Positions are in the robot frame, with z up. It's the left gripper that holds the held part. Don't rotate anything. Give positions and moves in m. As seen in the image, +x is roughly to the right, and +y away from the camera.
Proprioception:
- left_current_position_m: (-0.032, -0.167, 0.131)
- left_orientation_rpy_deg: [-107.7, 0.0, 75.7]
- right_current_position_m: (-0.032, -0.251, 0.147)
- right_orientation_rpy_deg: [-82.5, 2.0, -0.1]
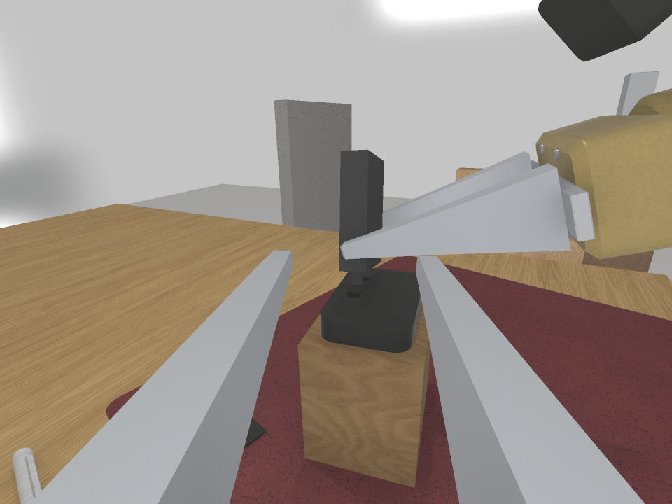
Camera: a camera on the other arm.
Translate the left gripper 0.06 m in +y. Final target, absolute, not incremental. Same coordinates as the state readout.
(-0.032, -0.107, 0.131)
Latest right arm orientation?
[-82.5, 2.0, -0.1]
